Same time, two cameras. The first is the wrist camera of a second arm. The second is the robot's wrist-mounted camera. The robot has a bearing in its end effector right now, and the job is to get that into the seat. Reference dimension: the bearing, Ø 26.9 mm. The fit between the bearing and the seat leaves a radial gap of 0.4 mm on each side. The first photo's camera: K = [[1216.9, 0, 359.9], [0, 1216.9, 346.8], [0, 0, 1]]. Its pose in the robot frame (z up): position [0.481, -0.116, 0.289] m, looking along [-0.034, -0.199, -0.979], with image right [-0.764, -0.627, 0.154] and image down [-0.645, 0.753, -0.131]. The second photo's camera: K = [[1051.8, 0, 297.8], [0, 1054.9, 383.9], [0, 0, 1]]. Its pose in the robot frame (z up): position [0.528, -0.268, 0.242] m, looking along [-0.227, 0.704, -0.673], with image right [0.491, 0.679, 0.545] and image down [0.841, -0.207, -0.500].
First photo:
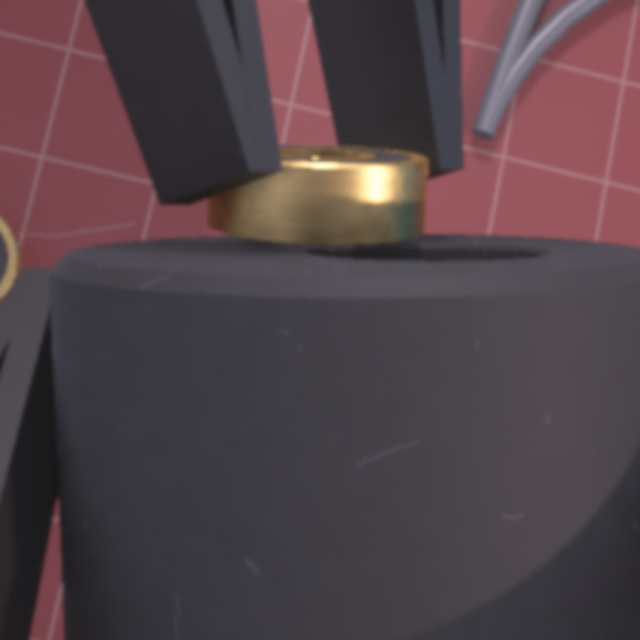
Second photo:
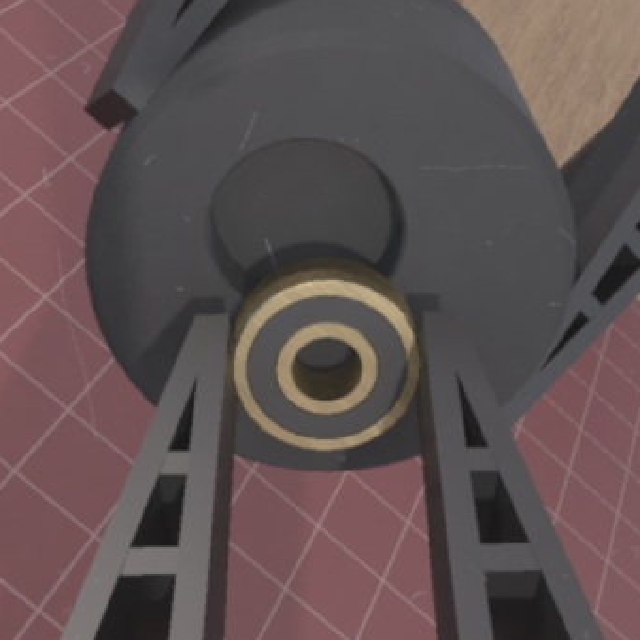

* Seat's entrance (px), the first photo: (427, 251)
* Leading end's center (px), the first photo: (316, 226)
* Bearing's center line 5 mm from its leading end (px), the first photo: (317, 186)
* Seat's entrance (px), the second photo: (305, 235)
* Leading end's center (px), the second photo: (324, 342)
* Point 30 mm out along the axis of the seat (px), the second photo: (302, 345)
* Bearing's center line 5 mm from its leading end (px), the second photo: (325, 357)
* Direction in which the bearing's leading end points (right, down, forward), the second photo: [-0.02, -0.47, 0.88]
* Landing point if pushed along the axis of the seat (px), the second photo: (324, 334)
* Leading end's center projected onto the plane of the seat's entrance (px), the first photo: (316, 245)

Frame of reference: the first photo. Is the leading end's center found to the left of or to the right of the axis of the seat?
Left

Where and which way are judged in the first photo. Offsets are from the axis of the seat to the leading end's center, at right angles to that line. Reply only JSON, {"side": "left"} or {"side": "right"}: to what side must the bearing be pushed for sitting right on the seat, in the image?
{"side": "right"}

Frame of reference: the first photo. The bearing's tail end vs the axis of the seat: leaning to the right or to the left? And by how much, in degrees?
2.4° right

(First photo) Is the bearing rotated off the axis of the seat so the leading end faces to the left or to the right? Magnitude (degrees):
2.4° left

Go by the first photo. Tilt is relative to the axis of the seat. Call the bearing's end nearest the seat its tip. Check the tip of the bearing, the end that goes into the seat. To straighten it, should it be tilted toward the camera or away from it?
Toward the camera

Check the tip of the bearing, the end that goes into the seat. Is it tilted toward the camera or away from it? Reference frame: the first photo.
Away from it

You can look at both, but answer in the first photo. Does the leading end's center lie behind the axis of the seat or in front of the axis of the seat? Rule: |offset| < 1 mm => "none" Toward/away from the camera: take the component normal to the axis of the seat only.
Behind

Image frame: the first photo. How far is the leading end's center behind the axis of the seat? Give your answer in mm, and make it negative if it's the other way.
+9.4
